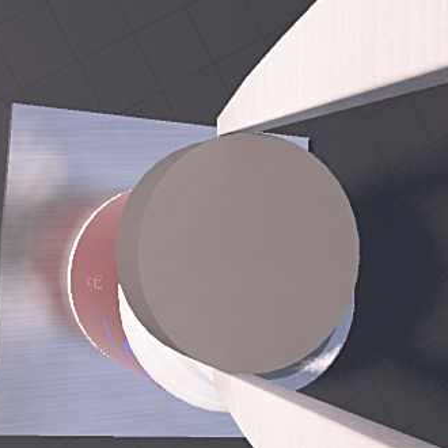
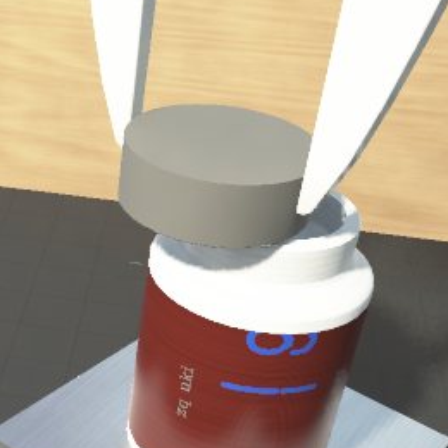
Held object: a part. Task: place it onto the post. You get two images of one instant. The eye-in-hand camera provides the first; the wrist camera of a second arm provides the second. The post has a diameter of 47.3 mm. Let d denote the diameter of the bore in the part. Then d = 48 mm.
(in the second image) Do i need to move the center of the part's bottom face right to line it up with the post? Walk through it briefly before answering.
Leading end at (212, 201), post at (273, 205)
Gap along the axis ≈ 1.6 mm
Pushed straight on, it lands at (211, 207)
Its miss has a component of 59.7 px left
Scale that way ≈ 3.78 px/mm
Offset = 59.7 / 3.78 = 15.8 mm
Final answer: yes

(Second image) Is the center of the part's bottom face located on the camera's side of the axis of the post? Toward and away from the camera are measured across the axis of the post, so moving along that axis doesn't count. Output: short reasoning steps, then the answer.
The second image: leading end at (212, 201), post at (273, 205)
The first image: leading end at (220, 250), post at (269, 298)
Let g be the gap along the axis, d the offset away from the second image's camera, and s the offset to the right in the second image
s ≈ -15.8 mm
In the second image it looks -1.8 mm out along the axis: 0.91 g + 0.42 d + 0.01 s = -1.8
In the first image it looks -8.7 mm across the axis (down is positive): -0.57 d + 0.82 s = -8.7
Solving: g = 1.6 mm, d = -7.5 mm
Final answer: yes

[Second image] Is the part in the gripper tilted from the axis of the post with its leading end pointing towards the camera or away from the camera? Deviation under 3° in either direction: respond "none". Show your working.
Leading end at (212, 201)
10 mm back along its center line: (218, 166)
If it were straight, that would be at (218, 166)
The difference has a component of 0.0 px towards the camera
At about 1.58 px/mm, that's 0.0 / 1.58 = 0.0 mm
Its back end leans asin(0.0 / 10) = 0° that way
Final answer: none
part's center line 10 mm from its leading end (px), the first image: (238, 252)
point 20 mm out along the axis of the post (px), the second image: (287, 134)
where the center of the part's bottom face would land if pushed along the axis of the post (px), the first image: (217, 250)

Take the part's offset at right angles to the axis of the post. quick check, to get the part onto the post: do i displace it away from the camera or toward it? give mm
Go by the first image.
away from the camera, 14.5 mm

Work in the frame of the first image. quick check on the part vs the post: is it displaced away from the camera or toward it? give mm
toward the camera, 14.5 mm
